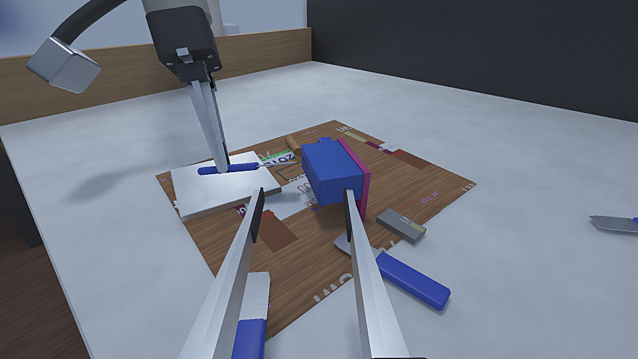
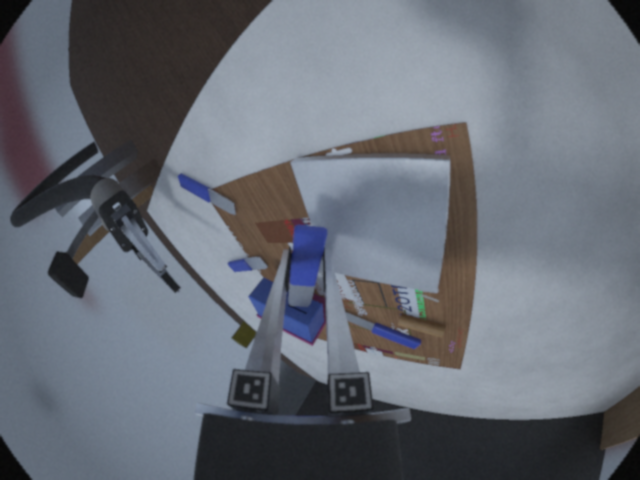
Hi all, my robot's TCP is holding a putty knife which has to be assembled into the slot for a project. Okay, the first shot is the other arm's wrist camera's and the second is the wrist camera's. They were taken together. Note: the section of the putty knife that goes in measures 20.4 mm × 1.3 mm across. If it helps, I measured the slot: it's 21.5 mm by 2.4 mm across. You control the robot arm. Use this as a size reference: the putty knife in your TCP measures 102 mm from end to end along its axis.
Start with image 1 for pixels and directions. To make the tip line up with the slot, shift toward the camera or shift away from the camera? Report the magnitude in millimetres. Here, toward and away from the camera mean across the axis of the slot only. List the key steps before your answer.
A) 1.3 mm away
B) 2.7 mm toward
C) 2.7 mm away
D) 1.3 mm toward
Image 1: tip at x=296, y=162, slot at x=305, y=162
Image 2: tip at x=298, y=305, slot at x=297, y=309
Let g be the gap along the axis, d the offset away from image 1's camera, and s the offset downward in image 1
s ≈ -1.3 mm
In image 1 it looks 9.0 mm out along the axis: 0.98 g + 0.2 d = 9.0
In image 2 it looks 2.3 mm across the axis (right is positive): 0.97 d + 0.24 s = 2.3
Solving: g = 8.6 mm, d = 2.7 mm
Final answer: B
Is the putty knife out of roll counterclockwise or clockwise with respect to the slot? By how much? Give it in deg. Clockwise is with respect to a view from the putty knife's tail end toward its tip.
28 deg counterclockwise
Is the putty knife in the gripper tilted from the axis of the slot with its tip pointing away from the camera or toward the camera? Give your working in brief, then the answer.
If it were straight, the putty knife would be seen about 80° from end-on
It's seen about 91° from end-on
Its tail end leans 91 - 80 = 11° away from the camera, so its tip points toward the camera
Final answer: toward
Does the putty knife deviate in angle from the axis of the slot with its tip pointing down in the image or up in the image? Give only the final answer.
down
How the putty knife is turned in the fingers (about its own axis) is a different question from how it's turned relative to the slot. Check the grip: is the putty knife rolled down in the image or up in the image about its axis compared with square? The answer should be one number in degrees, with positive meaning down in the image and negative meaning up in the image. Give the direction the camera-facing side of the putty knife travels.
0
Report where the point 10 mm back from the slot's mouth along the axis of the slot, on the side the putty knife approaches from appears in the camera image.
x=296, y=163
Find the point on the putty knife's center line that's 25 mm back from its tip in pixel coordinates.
x=273, y=164
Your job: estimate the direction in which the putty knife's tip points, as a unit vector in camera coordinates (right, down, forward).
[0.99, -0.10, 0.05]
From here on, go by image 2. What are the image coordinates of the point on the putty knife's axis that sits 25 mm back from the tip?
x=301, y=292
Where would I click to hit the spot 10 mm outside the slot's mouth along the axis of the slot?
x=296, y=304
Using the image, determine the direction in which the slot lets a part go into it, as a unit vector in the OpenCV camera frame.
[0.05, 0.71, 0.70]
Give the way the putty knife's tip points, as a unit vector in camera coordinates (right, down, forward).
[-0.14, 0.68, 0.72]
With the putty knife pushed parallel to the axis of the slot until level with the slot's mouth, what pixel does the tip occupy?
x=300, y=310
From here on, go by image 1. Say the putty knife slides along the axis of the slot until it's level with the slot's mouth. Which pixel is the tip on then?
x=304, y=161
